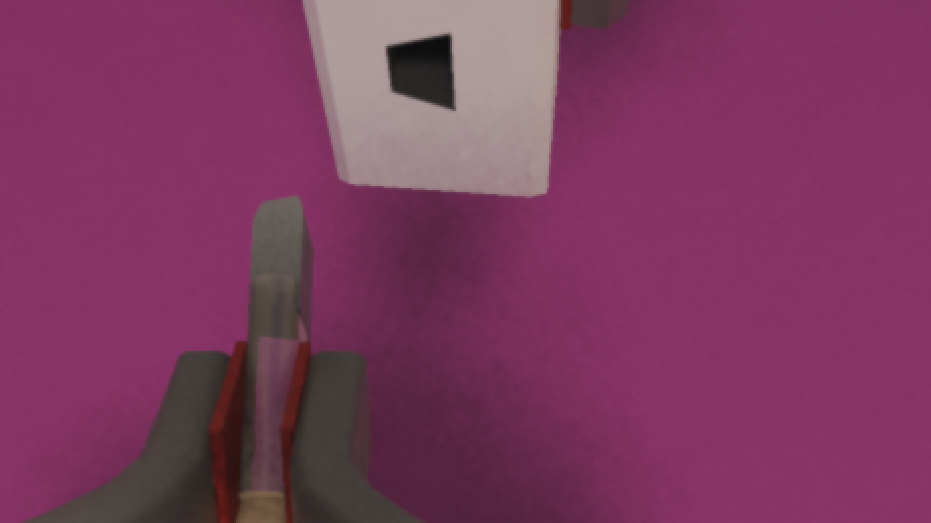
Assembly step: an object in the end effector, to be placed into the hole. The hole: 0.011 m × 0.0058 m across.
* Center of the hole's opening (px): (421, 71)
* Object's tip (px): (284, 210)
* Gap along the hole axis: 8.1 mm
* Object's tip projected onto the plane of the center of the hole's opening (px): (297, 138)

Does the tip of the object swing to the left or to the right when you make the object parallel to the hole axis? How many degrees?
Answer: 7° right

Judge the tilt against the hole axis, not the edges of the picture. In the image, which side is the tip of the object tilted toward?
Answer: Left

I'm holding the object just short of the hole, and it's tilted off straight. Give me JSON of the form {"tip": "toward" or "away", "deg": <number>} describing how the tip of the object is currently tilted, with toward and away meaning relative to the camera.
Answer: {"tip": "toward", "deg": 7}

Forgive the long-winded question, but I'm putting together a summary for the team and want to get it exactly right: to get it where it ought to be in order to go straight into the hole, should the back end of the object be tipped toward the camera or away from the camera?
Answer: Toward

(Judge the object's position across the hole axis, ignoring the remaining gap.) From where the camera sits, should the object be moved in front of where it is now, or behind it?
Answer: in front

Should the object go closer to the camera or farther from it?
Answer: Closer
